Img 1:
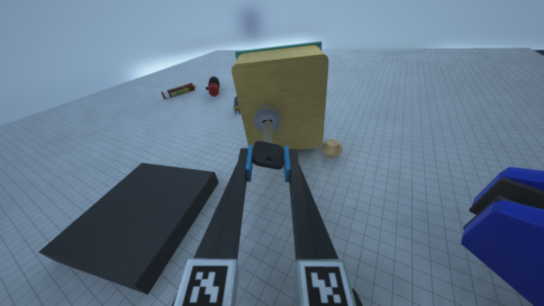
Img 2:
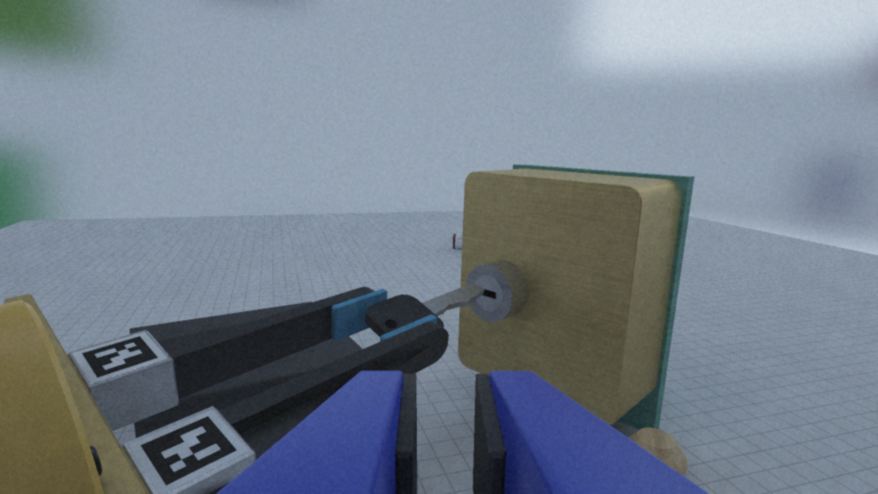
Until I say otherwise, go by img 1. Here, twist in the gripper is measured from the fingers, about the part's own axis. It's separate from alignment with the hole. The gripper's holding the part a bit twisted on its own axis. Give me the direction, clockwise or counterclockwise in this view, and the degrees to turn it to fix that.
Counterclockwise, 14°
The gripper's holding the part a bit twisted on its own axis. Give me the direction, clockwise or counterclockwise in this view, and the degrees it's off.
Clockwise, 14°
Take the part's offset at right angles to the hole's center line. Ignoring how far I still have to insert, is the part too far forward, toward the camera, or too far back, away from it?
It's too far forward.
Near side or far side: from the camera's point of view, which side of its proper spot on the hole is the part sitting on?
Near side
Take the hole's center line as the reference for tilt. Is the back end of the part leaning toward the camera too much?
No
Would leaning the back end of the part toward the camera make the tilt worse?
No
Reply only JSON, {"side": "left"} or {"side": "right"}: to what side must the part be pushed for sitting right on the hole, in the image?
{"side": "left"}
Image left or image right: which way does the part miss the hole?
Image right
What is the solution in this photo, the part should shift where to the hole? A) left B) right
A
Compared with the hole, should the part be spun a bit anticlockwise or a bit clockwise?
anticlockwise
